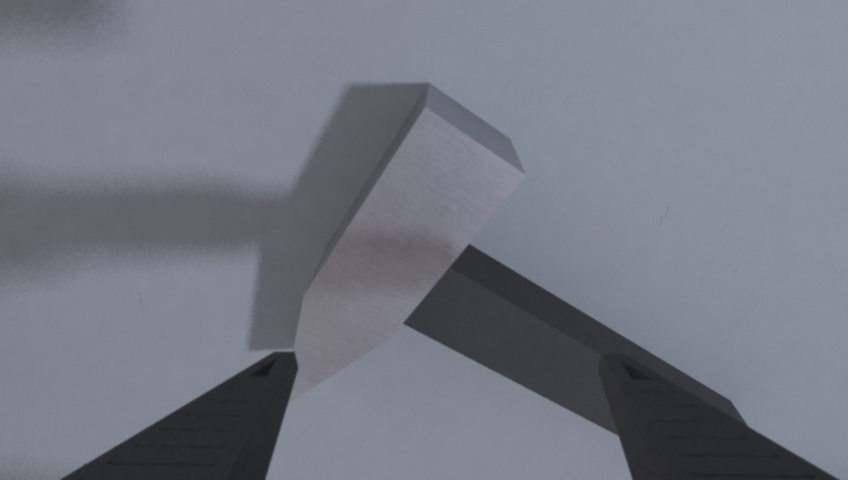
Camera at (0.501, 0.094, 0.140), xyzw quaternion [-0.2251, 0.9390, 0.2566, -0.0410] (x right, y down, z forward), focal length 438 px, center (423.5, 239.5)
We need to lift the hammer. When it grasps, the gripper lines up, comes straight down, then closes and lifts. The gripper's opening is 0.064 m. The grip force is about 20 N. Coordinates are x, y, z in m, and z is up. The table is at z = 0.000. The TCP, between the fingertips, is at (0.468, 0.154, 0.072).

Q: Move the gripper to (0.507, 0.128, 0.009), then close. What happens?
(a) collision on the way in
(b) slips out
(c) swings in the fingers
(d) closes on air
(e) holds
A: b

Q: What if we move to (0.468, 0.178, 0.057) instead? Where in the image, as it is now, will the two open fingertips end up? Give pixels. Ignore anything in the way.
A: (285, 375) and (525, 377)
